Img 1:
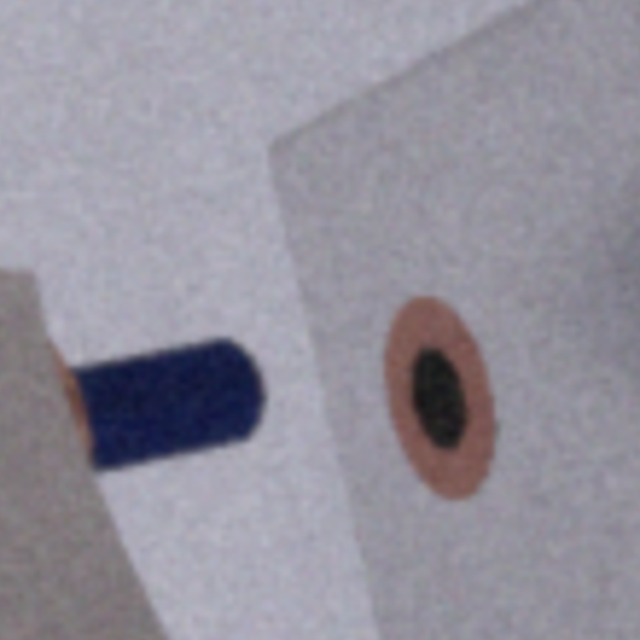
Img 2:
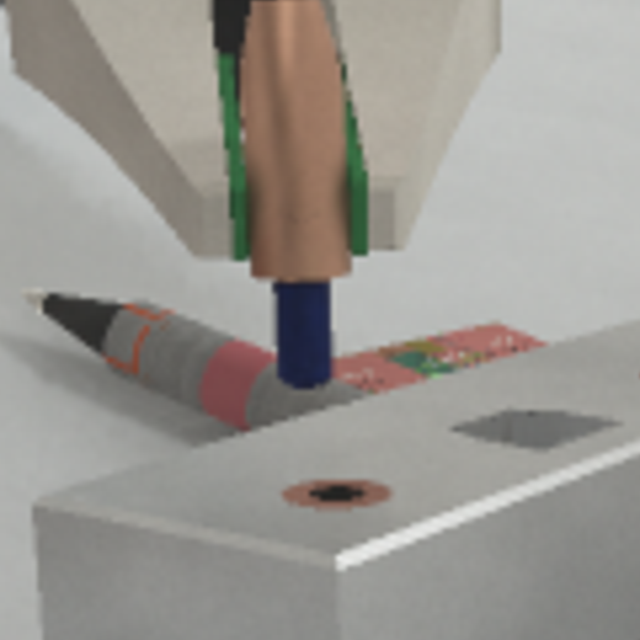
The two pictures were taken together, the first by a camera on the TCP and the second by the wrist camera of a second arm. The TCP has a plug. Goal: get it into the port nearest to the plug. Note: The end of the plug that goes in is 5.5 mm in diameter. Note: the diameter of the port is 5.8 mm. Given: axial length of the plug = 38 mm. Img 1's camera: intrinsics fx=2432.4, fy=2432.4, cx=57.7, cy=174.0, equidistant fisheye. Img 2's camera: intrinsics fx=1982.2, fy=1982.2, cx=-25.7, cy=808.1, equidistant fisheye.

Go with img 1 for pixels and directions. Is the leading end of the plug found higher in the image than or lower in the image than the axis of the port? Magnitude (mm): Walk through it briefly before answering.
Tip at (248, 386), port at (438, 398)
Gap along the axis ≈ 11.5 mm
Pushed straight in, it lands at (439, 346)
Its miss has a component of 51.1 px toward the top of the picture
Scale that way ≈ 18.79 px/mm
Offset = 51.1 / 18.79 = 2.7 mm
Answer: higher, 2.7 mm
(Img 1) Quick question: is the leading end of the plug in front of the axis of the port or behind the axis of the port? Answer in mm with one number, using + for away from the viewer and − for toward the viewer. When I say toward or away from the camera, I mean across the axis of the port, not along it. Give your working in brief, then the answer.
Img 1: tip at (248, 386), port at (438, 398)
Img 2: tip at (305, 384), port at (337, 493)
Let g be the gap along the axis, d the offset away from img 1's camera, and s the offset downward in img 1
s ≈ -2.7 mm
In img 1 it looks 9.3 mm out along the axis: 0.87 g + 0.5 d + 0.01 s = 9.3
In img 2 it looks -2.7 mm across the axis (right is positive): 0.75 d + 0.66 s = -2.7
Solving: g = 11.4 mm, d = -1.2 mm
Answer: -1.2
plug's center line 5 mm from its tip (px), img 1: (160, 405)
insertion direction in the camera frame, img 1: [0.91, -0.15, 0.38]
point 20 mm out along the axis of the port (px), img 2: (330, 295)
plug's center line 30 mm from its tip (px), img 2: (290, 77)
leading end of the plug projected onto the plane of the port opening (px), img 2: (310, 497)
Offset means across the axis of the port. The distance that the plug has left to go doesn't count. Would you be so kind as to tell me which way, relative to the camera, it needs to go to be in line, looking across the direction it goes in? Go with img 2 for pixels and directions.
Away from the camera
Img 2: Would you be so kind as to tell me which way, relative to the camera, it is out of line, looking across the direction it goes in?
Toward the camera
